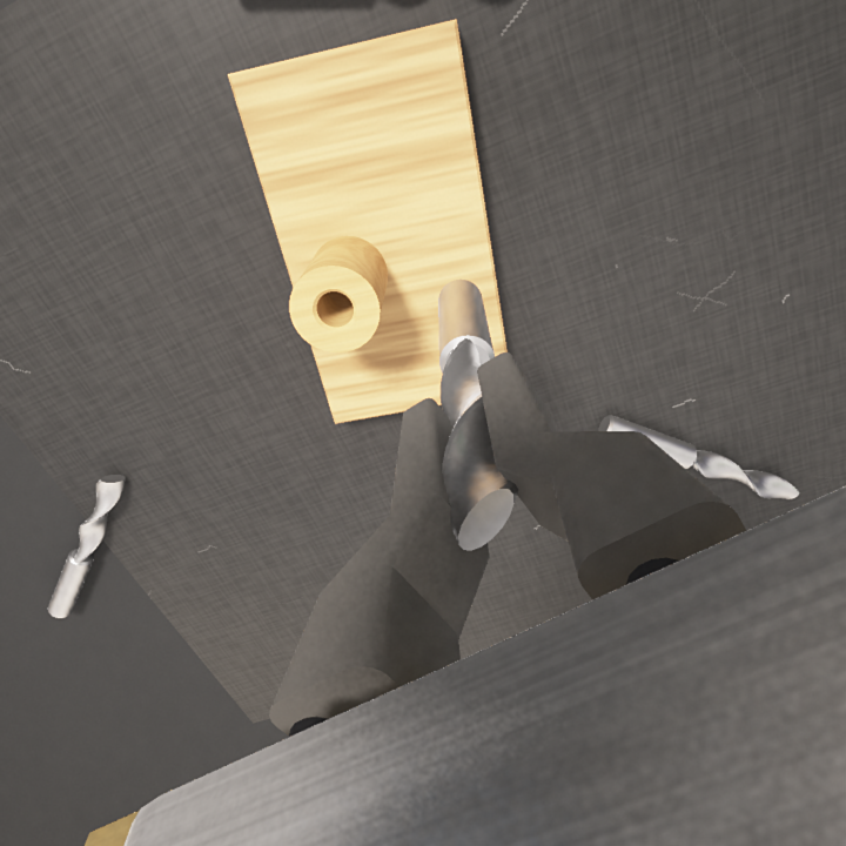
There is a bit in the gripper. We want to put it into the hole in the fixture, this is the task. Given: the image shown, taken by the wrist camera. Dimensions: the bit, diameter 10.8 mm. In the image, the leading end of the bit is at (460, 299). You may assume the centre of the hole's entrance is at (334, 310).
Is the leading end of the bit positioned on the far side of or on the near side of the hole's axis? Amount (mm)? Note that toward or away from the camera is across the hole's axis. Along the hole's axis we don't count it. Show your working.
Leading end at (460, 299), hole at (334, 310)
Gap along the axis ≈ 27.1 mm
Pushed straight in, it lands at (456, 269)
Its miss has a component of 63.6 px to the near side
Scale that way ≈ 3.36 px/mm
Offset = 63.6 / 3.36 = 18.9 mm
=> near side, 18.9 mm
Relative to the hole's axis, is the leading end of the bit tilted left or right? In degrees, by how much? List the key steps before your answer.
Leading end at (460, 299)
50 mm back along its center line: (470, 386)
If it were straight, that would be at (470, 386)
The difference has a component of 0.0 px right
At about 5.56 px/mm, that's 0.0 / 5.56 = 0.0 mm
Its rear end leans asin(0.0 / 50) = 0° that way
=> 0°
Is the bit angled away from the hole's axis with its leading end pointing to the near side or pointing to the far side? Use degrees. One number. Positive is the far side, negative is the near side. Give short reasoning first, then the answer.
Leading end at (460, 299)
50 mm back along its center line: (470, 386)
If it were straight, that would be at (470, 386)
The difference has a component of 0.0 px to the near side
At about 5.13 px/mm, that's 0.0 / 5.13 = 0.0 mm
Its rear end leans asin(0.0 / 50) = 0° that way
=> 0
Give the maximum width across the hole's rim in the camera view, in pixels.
38 px
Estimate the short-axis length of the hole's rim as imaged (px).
35 px
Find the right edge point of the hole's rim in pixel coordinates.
(353, 314)
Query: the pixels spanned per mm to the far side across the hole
3.2
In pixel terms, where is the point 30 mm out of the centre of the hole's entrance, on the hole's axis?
(318, 349)
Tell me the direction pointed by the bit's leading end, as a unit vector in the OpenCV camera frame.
[0.02, -0.48, 0.88]
